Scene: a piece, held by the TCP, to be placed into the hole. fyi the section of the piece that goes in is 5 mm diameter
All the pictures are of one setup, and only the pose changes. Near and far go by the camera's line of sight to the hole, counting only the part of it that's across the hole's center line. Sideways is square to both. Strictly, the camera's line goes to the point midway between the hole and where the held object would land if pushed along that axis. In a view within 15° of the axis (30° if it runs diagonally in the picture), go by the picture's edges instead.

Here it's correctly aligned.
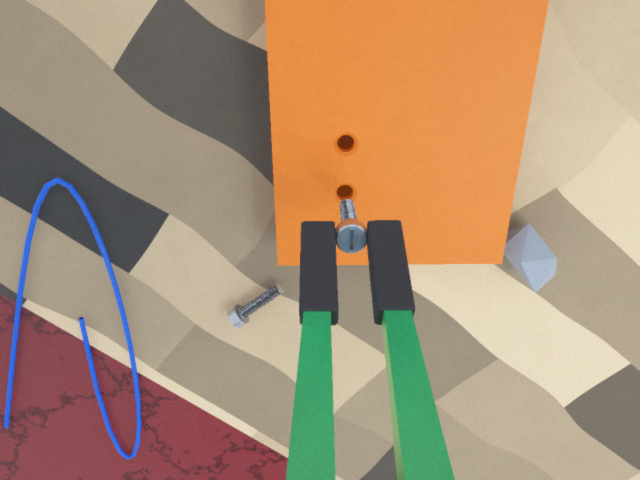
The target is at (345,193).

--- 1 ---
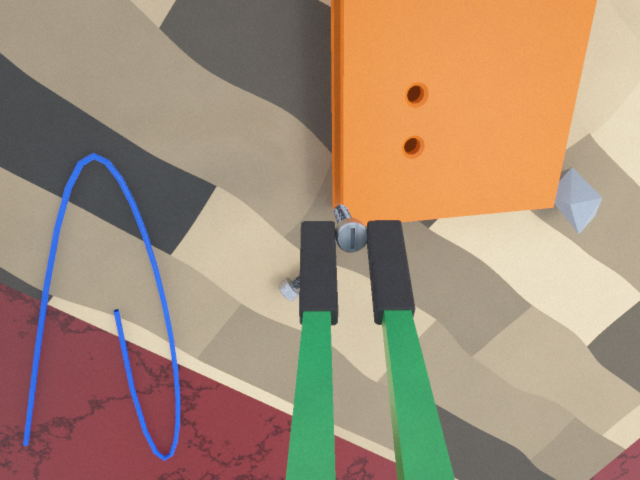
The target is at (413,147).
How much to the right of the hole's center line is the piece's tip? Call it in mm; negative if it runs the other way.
-28.8
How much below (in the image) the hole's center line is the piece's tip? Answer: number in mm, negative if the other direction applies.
17.4
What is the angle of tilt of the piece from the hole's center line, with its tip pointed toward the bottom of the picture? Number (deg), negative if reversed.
6
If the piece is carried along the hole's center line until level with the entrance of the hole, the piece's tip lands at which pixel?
(333,198)

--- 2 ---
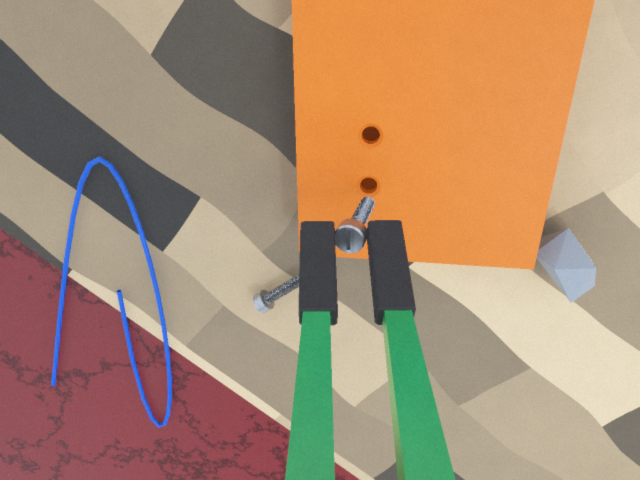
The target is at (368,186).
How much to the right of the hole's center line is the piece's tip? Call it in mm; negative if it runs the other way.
0.6
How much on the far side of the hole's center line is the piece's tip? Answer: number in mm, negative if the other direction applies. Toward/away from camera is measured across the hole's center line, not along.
2.1
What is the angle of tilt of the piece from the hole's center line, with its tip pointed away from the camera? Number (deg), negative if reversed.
-2
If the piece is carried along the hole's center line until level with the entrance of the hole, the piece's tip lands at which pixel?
(369,192)

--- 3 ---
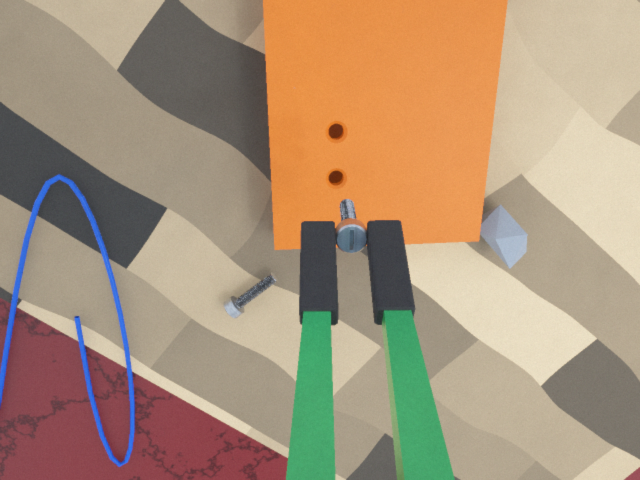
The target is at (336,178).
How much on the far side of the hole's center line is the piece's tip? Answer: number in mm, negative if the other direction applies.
1.7
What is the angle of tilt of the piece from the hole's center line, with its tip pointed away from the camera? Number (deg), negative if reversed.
-2
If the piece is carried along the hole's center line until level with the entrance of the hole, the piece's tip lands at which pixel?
(336,183)

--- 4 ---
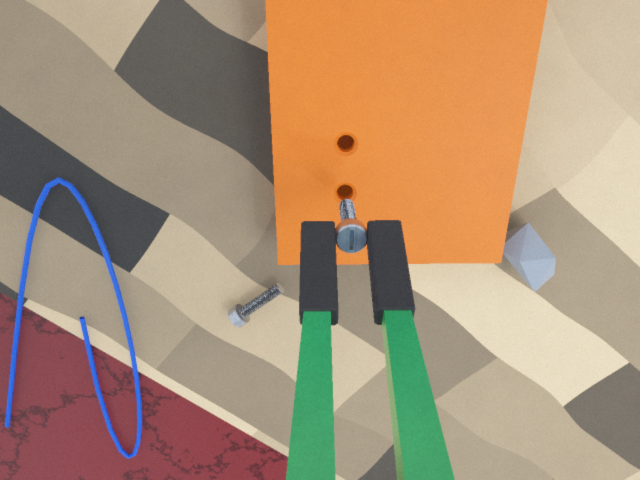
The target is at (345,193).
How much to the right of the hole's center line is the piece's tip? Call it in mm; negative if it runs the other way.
-0.1
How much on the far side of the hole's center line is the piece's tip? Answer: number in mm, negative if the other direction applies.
-0.3
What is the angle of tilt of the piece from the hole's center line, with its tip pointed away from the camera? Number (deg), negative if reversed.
0
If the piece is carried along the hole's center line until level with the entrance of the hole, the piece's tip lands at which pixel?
(344,193)

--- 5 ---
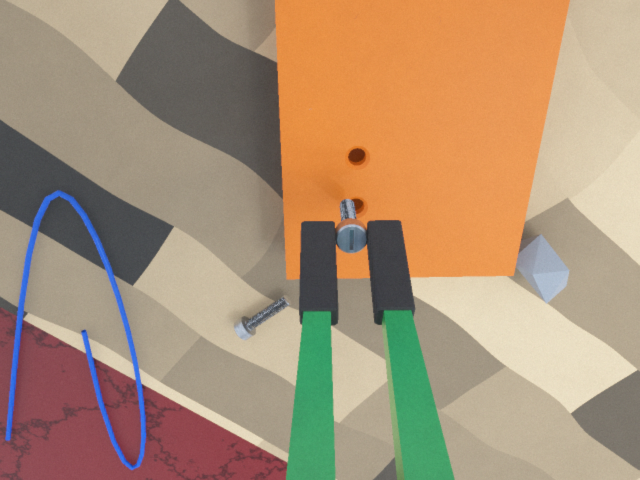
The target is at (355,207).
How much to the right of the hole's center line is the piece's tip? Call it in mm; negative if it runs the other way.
-3.0
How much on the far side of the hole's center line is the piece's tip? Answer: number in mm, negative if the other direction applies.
-3.8
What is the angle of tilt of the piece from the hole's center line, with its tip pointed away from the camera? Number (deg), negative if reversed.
1
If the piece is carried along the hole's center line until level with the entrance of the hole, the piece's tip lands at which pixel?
(345,199)

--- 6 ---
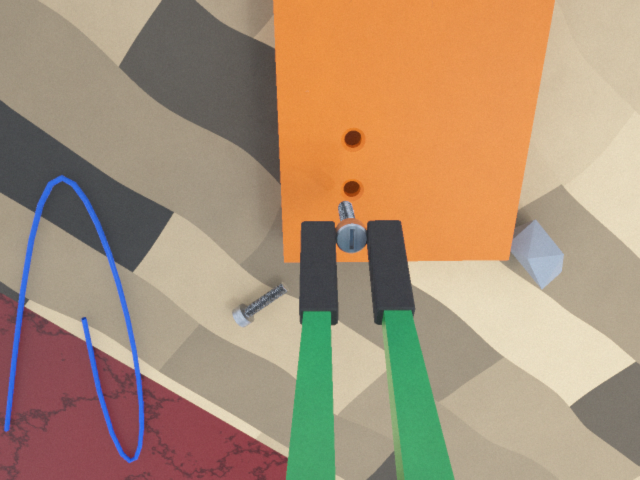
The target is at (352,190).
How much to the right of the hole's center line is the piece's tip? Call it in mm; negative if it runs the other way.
-3.5
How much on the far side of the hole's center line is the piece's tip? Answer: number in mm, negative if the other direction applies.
1.6
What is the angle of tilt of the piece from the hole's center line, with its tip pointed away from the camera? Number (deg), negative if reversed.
1
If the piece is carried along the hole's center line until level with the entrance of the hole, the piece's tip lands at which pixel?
(343,196)
